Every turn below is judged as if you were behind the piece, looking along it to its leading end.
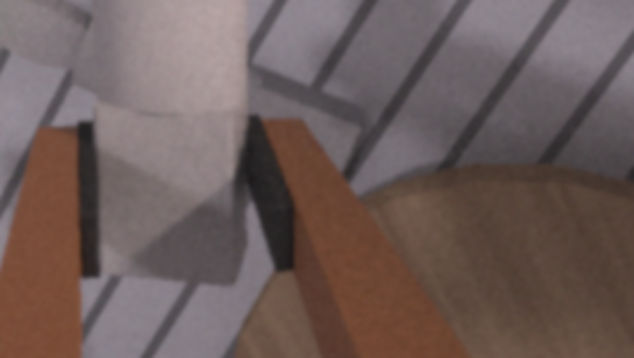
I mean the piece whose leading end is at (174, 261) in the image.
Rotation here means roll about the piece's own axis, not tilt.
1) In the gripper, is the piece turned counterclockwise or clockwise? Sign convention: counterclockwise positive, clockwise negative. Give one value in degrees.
-16
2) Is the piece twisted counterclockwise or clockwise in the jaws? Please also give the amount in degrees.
clockwise, 16°
